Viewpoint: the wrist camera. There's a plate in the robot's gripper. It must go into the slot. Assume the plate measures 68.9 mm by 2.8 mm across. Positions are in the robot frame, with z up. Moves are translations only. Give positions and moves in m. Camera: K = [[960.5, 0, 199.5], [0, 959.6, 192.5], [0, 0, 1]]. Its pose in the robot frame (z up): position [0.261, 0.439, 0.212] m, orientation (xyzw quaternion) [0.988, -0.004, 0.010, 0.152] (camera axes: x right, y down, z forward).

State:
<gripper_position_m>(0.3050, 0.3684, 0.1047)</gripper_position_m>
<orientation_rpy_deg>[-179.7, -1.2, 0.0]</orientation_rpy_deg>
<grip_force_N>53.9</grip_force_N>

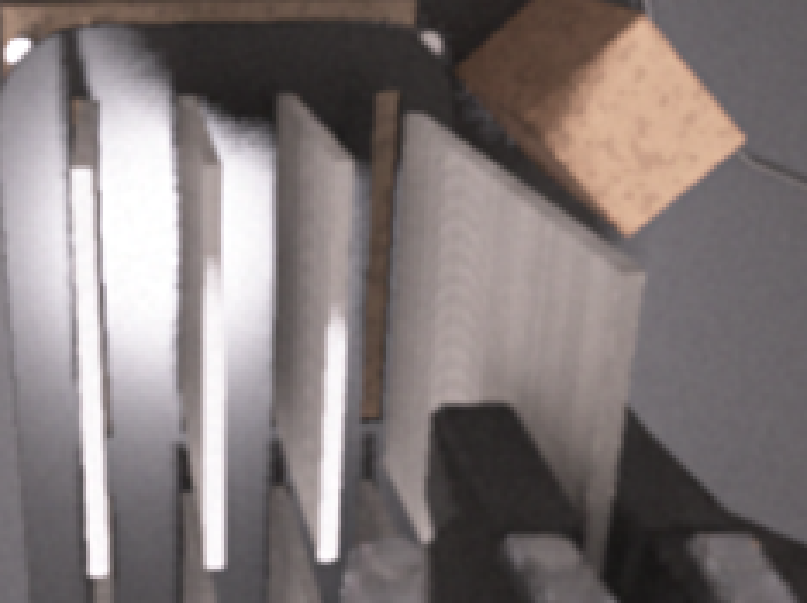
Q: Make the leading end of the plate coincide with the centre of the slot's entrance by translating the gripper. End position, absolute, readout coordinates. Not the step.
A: (0.3046, 0.3674, 0.0865)
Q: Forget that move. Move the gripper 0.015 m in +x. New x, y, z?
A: (0.3200, 0.3684, 0.1047)
